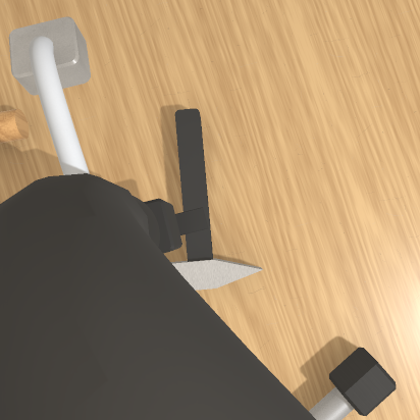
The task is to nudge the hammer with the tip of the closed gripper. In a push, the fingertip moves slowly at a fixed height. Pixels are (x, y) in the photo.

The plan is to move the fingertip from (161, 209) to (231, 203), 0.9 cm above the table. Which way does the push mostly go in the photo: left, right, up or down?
right

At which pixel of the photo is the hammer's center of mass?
(197, 266)

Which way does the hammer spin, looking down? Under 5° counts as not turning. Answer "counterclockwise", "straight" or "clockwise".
clockwise
